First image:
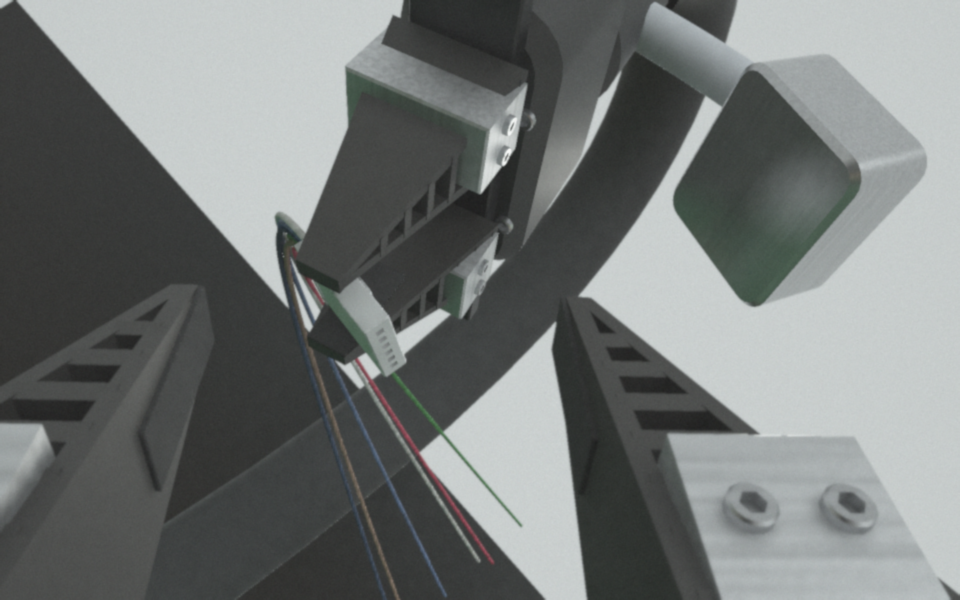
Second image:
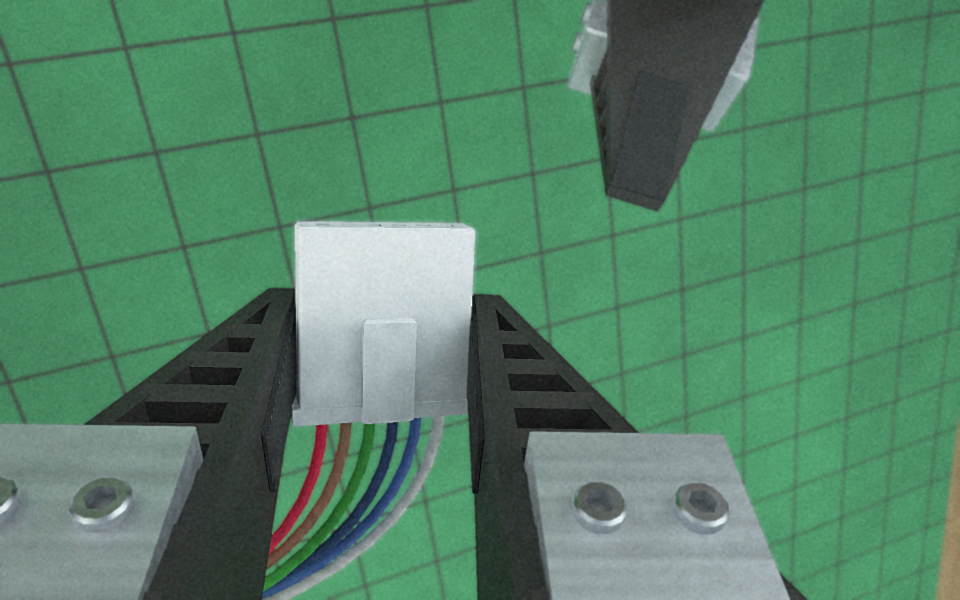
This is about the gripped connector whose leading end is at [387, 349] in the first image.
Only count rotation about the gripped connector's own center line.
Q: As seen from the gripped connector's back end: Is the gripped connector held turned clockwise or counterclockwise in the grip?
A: clockwise
